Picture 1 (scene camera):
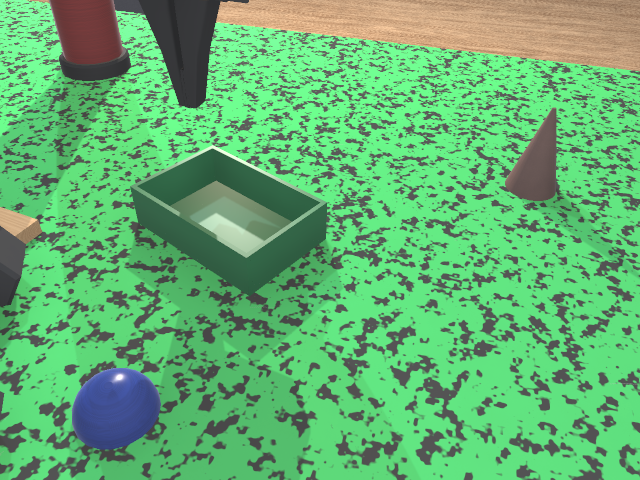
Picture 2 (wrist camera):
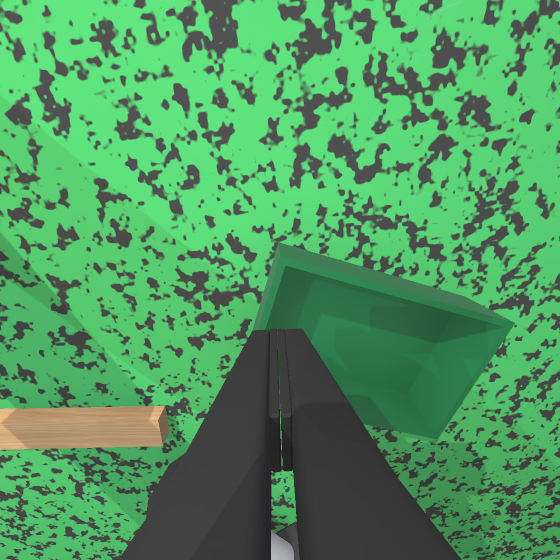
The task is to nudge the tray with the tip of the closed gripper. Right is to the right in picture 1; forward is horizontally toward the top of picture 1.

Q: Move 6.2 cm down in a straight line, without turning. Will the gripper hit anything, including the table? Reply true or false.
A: true
